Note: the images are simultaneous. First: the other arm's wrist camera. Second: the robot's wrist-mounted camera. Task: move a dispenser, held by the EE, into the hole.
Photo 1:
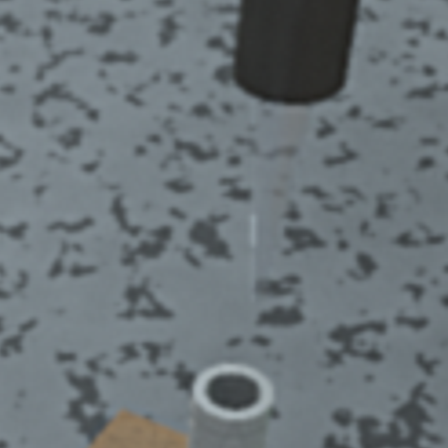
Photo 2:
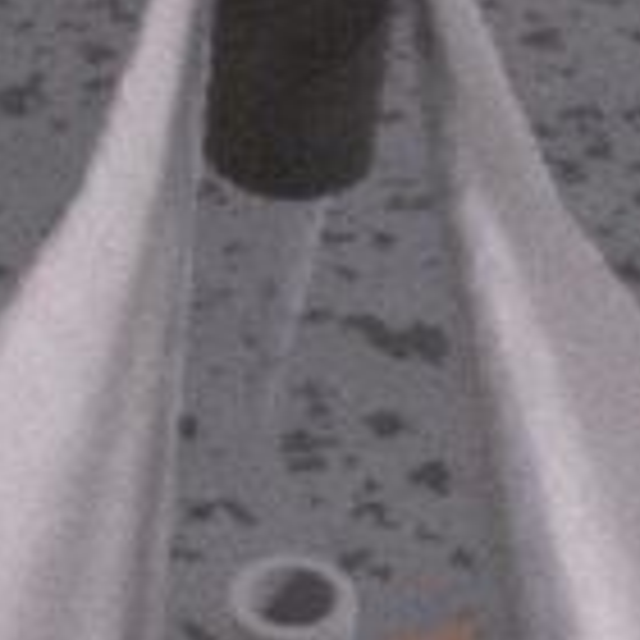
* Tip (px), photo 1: (257, 298)
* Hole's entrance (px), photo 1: (233, 391)
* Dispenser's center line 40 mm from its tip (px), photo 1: (288, 80)
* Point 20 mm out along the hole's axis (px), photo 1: (243, 312)
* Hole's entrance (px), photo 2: (292, 596)
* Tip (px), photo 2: (258, 424)
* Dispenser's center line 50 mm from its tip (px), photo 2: (296, 72)
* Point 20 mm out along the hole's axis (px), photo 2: (294, 476)
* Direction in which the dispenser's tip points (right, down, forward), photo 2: [-0.08, 0.85, 0.52]
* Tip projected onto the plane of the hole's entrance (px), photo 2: (257, 587)
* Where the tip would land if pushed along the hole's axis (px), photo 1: (242, 406)
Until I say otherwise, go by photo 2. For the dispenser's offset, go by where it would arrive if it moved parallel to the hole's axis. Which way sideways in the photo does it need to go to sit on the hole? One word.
right
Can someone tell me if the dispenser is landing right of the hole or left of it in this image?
It's landing left of it.
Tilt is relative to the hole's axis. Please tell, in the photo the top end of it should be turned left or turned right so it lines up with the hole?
left
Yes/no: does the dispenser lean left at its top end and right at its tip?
no
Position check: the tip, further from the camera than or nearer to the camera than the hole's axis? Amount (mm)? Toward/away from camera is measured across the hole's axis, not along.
Further, 1.7 mm
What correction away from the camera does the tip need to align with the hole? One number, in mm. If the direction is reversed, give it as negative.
-1.7
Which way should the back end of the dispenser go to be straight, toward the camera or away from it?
Away from the camera, by 6°.
